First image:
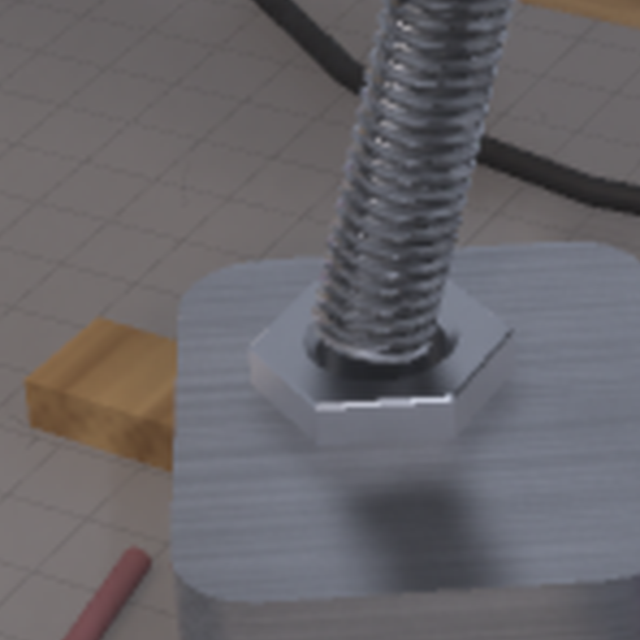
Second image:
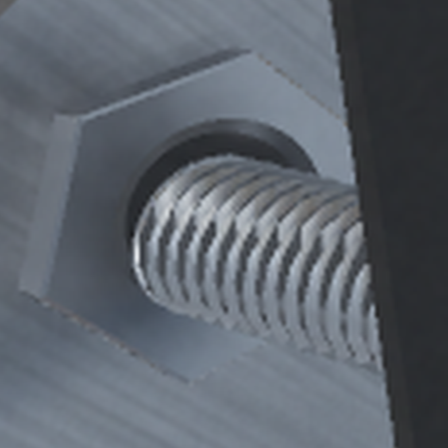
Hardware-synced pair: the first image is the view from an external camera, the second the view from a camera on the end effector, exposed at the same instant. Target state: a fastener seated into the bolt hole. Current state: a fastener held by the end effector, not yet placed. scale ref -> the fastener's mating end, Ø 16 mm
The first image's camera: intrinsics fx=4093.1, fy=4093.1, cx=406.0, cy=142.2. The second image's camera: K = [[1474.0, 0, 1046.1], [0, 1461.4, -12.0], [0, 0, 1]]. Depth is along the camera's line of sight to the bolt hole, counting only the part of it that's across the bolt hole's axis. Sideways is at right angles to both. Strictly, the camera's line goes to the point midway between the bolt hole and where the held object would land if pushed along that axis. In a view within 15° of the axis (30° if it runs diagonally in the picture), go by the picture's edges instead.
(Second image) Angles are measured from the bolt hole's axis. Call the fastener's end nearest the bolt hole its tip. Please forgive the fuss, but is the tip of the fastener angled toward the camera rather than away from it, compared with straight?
Yes
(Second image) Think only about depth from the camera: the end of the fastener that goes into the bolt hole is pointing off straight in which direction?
Toward the camera
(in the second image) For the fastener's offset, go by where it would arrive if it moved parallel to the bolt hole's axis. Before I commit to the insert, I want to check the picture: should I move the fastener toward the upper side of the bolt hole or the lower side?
Move it toward the upper side in the picture.
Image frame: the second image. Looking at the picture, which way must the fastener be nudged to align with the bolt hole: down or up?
Up
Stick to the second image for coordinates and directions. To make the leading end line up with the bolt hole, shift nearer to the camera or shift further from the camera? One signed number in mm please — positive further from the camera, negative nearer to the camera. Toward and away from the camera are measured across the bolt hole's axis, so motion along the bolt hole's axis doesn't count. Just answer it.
2.0
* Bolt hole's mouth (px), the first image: (381, 337)
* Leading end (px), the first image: (369, 334)
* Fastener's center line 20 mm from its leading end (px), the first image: (403, 193)
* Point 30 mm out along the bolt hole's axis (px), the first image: (366, 132)
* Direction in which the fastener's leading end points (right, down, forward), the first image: [-0.21, 0.89, 0.41]
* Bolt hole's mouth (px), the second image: (224, 216)
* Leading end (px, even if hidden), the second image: (205, 232)
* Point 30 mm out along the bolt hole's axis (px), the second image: (374, 260)
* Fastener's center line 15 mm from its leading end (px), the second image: (315, 263)
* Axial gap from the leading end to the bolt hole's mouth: 2.2 mm
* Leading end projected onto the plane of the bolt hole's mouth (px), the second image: (195, 229)
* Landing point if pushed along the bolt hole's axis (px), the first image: (370, 348)
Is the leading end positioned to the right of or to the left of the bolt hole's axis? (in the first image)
Left
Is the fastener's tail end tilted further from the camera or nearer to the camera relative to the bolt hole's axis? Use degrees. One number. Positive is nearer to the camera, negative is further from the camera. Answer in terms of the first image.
-5
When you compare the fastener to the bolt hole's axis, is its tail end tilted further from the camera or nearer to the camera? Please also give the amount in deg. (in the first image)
5 degrees further
